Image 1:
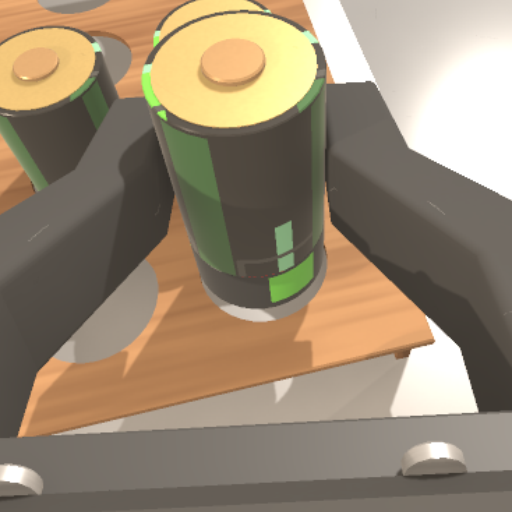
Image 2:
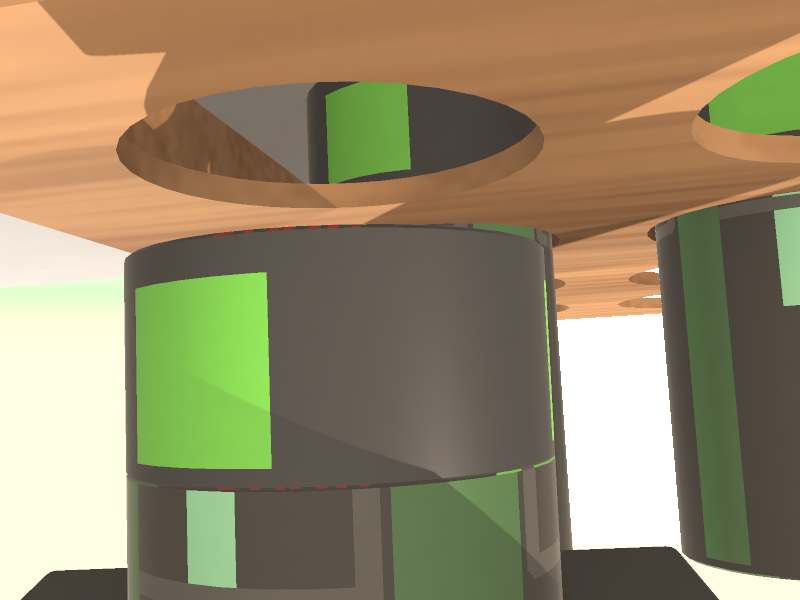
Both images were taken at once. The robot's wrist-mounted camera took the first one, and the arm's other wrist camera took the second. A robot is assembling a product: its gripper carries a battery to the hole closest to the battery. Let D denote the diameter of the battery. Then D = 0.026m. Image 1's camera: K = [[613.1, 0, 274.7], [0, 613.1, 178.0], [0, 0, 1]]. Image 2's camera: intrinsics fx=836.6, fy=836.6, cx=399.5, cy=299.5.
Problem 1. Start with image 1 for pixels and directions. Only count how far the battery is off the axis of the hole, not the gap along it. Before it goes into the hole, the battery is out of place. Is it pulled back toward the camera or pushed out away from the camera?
Pulled back

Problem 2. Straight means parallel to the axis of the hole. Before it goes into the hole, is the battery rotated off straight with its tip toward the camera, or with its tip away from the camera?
It's rotated with its tip toward the camera.

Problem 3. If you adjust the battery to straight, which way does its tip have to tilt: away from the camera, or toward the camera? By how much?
Away from the camera, 2 degrees
